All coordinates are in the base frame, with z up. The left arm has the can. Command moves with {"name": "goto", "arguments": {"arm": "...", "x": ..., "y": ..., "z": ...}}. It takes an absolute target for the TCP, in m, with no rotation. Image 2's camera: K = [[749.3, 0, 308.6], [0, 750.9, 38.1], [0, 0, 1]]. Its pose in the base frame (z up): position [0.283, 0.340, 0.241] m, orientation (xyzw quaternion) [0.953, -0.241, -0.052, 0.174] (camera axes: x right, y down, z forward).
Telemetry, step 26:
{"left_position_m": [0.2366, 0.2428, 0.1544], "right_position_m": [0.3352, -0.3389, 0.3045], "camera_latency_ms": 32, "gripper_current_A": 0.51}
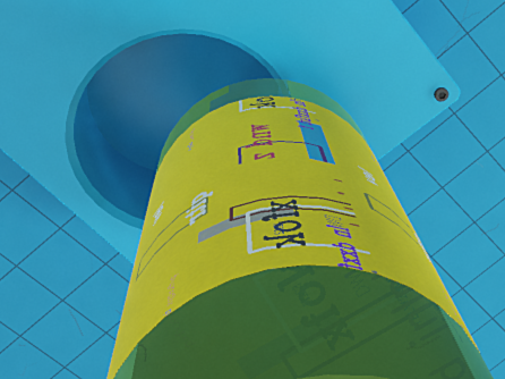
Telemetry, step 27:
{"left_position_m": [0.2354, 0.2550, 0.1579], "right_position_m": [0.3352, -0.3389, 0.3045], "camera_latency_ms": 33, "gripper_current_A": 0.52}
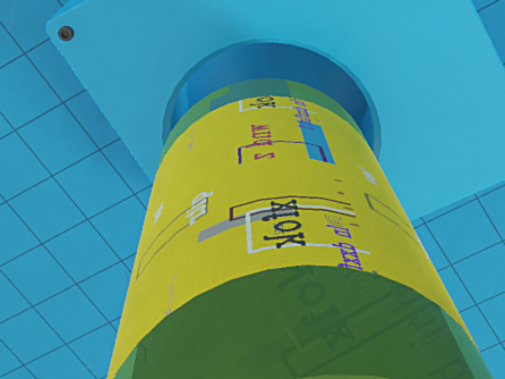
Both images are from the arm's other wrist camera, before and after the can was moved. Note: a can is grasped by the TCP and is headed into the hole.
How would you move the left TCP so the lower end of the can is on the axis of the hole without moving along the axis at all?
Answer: {"name": "goto", "arguments": {"arm": "left", "x": 0.2383, "y": 0.2585, "z": 0.1579}}
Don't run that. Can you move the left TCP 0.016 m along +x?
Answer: {"name": "goto", "arguments": {"arm": "left", "x": 0.2514, "y": 0.2550, "z": 0.1579}}
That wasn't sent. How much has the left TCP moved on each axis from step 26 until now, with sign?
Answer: [-0.0012, 0.0122, 0.0035]
